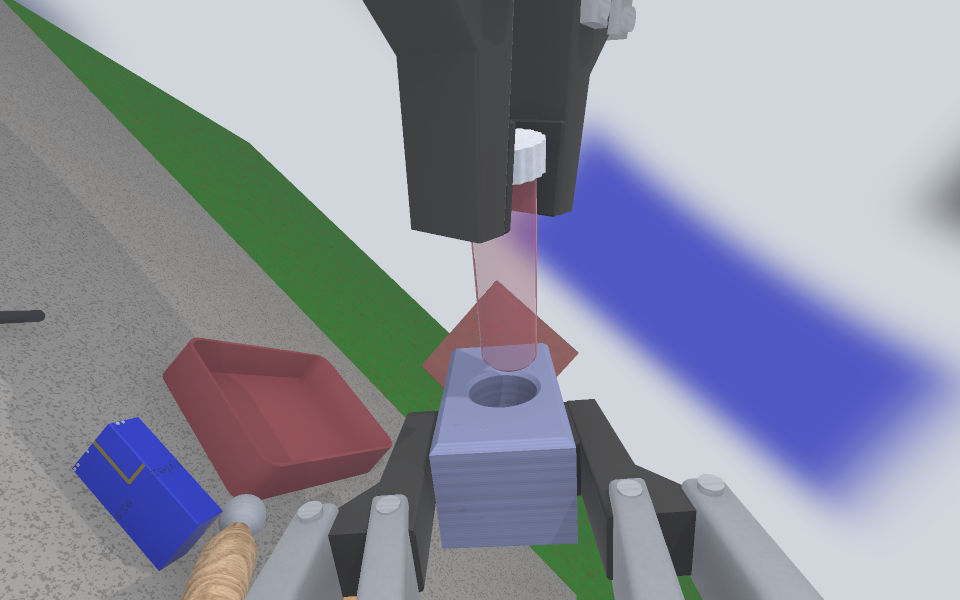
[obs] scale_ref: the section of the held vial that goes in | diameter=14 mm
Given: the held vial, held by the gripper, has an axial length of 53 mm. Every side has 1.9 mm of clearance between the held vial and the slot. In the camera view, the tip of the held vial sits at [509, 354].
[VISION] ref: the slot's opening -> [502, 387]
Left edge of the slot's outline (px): [468, 389]
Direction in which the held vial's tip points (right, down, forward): [0.07, 0.83, 0.55]
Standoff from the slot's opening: 10 mm
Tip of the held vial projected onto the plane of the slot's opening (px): [511, 388]
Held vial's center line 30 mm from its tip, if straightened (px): [501, 236]

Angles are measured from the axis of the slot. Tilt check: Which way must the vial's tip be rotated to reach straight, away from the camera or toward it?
The tip must be rotated 15° toward the camera.

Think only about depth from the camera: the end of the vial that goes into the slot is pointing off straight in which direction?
Away from the camera

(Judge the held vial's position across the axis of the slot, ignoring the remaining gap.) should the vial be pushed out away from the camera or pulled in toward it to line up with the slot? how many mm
pushed out away from the camera, 1 mm

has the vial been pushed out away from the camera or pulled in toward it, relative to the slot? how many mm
pulled in toward the camera, 1 mm
